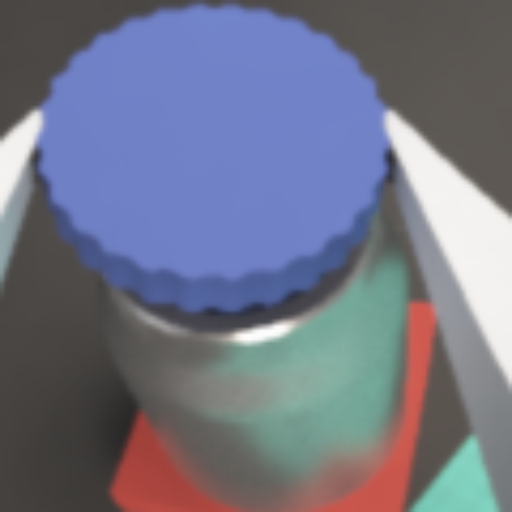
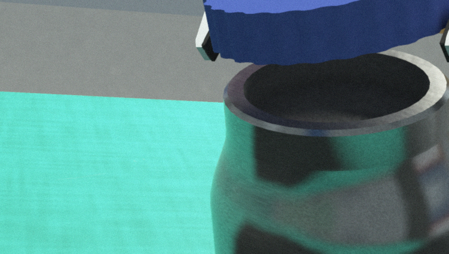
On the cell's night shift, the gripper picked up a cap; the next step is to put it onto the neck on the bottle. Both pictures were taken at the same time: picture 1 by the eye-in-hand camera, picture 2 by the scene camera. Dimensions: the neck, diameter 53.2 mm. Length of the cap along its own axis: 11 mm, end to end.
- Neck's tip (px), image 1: (233, 213)
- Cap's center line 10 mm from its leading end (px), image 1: (213, 131)
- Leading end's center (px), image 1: (213, 165)
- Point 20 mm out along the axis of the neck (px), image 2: (332, 1)

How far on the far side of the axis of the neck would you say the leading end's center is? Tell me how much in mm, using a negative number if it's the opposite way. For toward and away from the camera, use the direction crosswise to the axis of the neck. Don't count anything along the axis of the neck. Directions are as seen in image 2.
-1.1
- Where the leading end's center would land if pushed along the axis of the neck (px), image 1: (225, 212)
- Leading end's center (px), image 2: (338, 21)
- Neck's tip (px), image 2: (335, 83)

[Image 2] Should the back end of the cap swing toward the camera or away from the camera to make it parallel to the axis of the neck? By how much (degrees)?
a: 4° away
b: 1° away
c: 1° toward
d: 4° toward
d

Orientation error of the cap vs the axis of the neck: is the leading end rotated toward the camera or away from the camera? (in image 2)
Toward
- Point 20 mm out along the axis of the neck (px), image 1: (219, 152)
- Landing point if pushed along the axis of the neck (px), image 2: (340, 85)

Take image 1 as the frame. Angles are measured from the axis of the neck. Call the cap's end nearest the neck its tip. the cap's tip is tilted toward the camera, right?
no

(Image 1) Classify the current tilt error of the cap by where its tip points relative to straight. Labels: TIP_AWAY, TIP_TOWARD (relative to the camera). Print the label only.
TIP_AWAY
